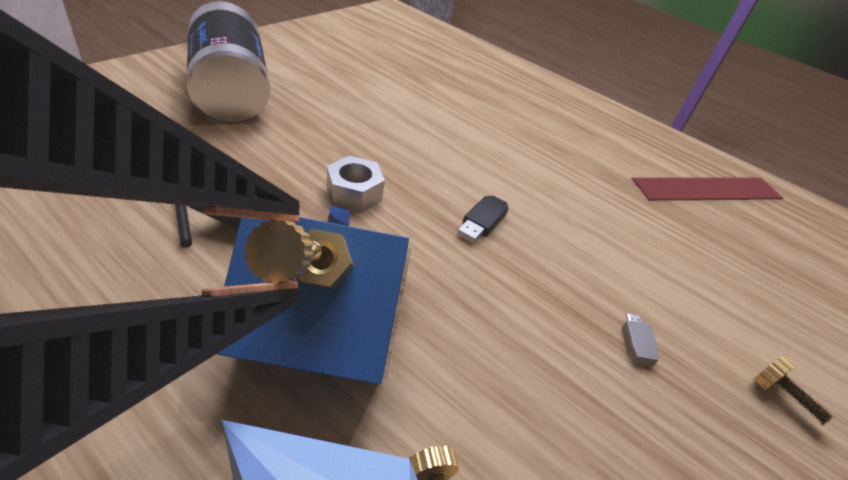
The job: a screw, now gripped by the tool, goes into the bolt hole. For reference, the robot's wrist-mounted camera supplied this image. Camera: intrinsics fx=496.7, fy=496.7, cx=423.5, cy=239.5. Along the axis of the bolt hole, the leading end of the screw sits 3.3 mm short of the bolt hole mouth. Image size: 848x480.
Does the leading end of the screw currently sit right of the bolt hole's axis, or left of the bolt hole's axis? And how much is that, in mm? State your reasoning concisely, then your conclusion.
Tip at (311, 251), bolt hole at (320, 257)
Gap along the axis ≈ 3.3 mm
Pushed straight in, it lands at (313, 252)
Its miss has a component of 7.8 px left
Scale that way ≈ 2.74 px/mm
Offset = 7.8 / 2.74 = 2.8 mm
=> Left, 2.8 mm

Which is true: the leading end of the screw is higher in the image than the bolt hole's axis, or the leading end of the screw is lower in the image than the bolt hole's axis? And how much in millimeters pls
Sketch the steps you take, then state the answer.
Tip at (311, 251), bolt hole at (320, 257)
Gap along the axis ≈ 3.3 mm
Pushed straight in, it lands at (313, 252)
Its miss has a component of 4.3 px up in the image
Scale that way ≈ 2.69 px/mm
Offset = 4.3 / 2.69 = 1.6 mm
=> Higher, 1.6 mm

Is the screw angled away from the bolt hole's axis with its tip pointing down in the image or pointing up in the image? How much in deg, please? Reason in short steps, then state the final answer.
Tip at (311, 251)
30 mm back along its center line: (277, 251)
If it were straight, that would be at (295, 237)
The difference has a component of 13.9 px down in the image
At about 3.27 px/mm, that's 13.9 / 3.27 = 4.3 mm
Its tail end leans asin(4.3 / 30) = 8° that way, so its tip points up in the image
=> Up, 8 deg

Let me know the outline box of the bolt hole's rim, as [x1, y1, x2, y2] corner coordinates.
[308, 245, 333, 269]

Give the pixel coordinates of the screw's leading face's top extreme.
(311, 241)

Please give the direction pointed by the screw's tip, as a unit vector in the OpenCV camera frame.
[0.12, 0.02, 0.99]
